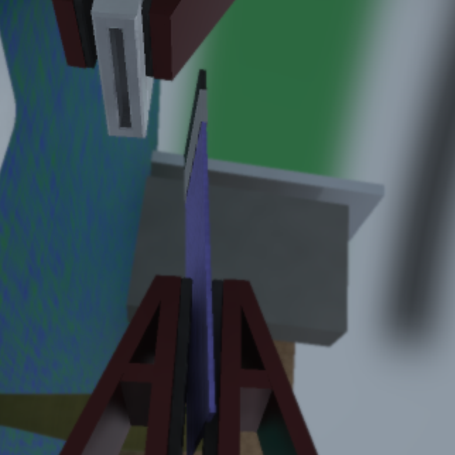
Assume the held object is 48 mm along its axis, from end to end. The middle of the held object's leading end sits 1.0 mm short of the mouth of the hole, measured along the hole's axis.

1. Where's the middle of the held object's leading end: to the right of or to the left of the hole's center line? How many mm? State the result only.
11 mm right

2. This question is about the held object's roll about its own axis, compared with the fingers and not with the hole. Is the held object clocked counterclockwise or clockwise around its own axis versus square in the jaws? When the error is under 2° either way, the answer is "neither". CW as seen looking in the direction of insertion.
Clockwise

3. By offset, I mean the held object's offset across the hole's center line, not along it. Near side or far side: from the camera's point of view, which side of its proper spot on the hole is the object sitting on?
Far side

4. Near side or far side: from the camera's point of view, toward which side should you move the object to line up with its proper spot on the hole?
Near side

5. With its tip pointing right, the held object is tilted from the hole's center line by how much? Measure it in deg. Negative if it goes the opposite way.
-3.8

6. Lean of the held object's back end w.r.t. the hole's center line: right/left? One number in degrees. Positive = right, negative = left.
3.8

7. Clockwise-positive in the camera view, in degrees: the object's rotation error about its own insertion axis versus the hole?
7.0°

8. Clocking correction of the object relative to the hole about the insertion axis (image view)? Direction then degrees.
CCW 7.0 deg

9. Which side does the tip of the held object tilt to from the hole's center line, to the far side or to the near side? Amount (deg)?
0.8° to the far side

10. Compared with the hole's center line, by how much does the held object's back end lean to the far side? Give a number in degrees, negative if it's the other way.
-0.8

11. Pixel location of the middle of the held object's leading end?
(194, 115)

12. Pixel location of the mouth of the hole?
(120, 83)

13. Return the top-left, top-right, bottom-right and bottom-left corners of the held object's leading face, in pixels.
(199, 69), (206, 69), (189, 154), (184, 154)

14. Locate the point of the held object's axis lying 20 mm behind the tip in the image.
(195, 223)

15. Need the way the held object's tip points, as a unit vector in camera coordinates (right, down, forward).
[-0.03, -0.86, 0.51]

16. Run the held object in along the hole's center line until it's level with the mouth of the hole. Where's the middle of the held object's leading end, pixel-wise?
(194, 110)
